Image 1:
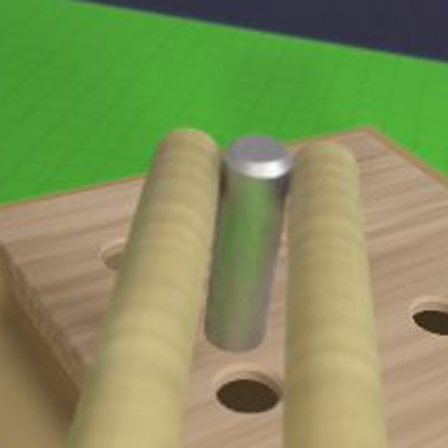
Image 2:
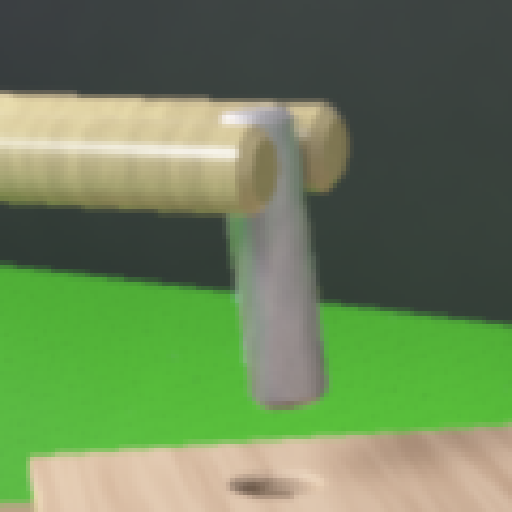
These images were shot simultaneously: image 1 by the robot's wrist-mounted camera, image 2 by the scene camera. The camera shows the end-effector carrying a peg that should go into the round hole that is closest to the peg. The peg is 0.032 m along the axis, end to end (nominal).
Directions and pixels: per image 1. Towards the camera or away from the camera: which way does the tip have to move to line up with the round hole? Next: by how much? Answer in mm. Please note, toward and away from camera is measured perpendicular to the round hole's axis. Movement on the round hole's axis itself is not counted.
0.7 mm towards
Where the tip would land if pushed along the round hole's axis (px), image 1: (229, 382)
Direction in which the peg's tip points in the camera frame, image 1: [-0.14, 0.80, 0.59]
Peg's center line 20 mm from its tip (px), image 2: (268, 225)

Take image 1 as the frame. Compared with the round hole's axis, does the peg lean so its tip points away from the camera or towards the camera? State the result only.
Away

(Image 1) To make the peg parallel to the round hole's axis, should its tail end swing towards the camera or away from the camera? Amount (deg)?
6° away
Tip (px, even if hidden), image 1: (233, 335)
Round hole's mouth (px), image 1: (248, 387)
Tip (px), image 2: (291, 402)
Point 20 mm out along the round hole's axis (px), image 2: (272, 308)
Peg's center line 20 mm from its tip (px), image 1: (248, 226)
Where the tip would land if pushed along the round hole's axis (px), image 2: (292, 477)
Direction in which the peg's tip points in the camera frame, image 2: [0.13, 0.94, 0.33]
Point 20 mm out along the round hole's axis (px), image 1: (260, 276)
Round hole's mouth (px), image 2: (276, 483)
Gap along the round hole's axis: 8.8 mm

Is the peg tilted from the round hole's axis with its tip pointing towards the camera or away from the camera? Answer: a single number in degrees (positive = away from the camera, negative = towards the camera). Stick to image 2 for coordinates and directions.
-1
